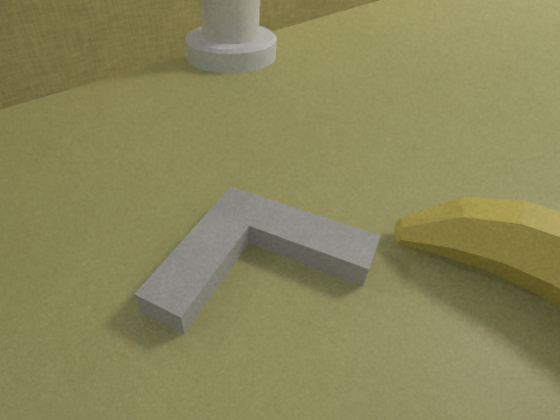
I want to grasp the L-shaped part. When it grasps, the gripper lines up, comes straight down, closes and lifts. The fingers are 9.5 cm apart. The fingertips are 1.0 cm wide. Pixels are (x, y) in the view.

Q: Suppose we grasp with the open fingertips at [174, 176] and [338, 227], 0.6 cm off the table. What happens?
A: A finger hits the L-shaped part on the way in.
